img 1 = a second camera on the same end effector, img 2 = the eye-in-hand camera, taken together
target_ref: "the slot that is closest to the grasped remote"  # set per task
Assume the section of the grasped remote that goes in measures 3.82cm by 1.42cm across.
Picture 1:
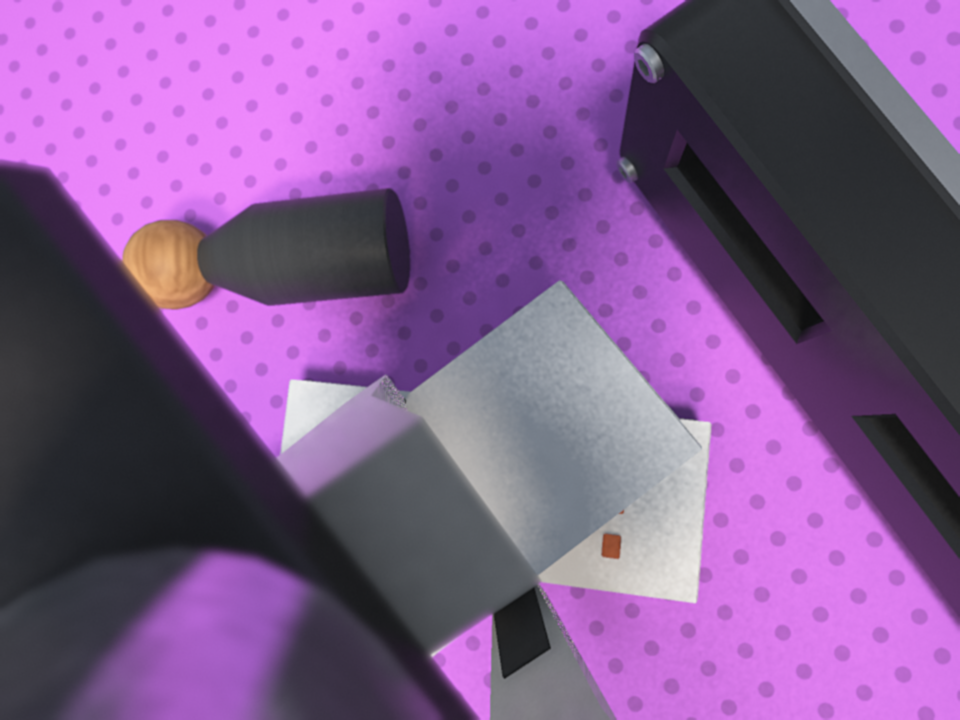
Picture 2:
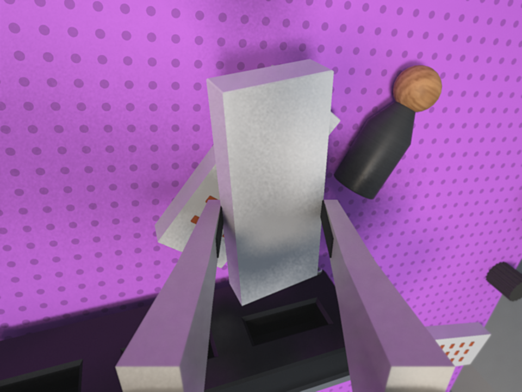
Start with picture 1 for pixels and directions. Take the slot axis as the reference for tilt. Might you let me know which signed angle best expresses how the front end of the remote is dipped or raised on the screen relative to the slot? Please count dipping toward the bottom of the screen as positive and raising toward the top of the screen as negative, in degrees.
-3°

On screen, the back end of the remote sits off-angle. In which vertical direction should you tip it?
Up

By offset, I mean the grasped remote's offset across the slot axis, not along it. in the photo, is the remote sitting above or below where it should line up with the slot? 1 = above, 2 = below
2

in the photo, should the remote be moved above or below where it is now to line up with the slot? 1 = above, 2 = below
1

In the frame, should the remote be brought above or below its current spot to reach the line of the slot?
Above

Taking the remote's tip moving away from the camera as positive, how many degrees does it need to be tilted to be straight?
-5°
